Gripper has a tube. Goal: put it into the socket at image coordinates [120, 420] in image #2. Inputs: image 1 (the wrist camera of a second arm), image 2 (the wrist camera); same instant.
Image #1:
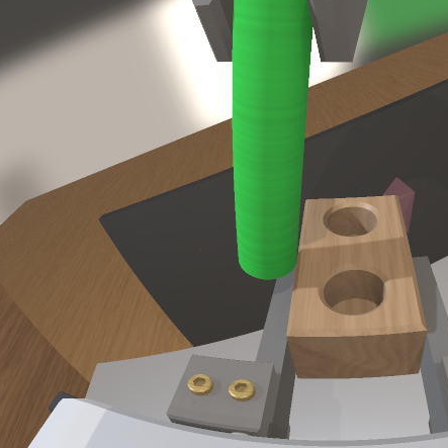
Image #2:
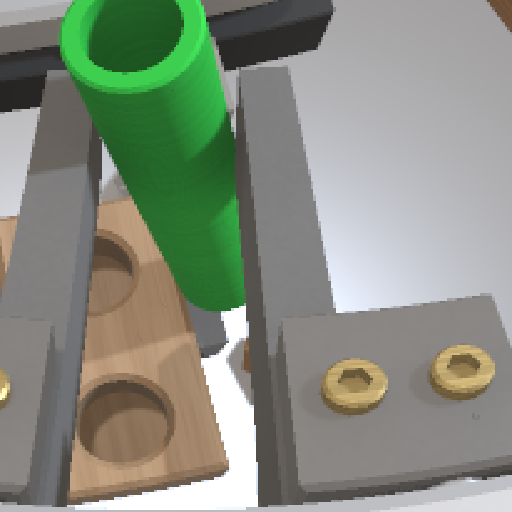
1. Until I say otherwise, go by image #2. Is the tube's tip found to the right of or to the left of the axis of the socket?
Right
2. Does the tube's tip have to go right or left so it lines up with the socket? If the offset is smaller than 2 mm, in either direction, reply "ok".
Left
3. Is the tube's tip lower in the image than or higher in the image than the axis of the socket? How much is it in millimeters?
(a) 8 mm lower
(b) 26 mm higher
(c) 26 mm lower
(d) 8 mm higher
b
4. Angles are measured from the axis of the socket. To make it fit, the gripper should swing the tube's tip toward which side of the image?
Left
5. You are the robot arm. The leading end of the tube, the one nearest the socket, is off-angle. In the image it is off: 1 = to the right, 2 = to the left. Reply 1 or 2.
1
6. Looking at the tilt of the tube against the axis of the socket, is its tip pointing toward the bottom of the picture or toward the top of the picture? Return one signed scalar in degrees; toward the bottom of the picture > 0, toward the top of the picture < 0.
1
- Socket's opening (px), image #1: (351, 218)
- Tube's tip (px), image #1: (267, 258)
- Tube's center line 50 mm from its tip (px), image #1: (270, 72)
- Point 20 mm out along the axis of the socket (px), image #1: (349, 162)
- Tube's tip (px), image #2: (220, 272)
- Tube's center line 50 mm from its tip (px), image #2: (180, 165)
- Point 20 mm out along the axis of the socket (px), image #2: (116, 403)
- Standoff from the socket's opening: 5 mm
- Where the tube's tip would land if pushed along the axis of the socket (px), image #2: (219, 279)
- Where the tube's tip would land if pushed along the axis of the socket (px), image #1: (270, 270)
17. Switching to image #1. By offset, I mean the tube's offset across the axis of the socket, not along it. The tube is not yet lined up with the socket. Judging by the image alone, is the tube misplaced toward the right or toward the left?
Toward the left
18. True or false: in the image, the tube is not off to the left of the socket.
False
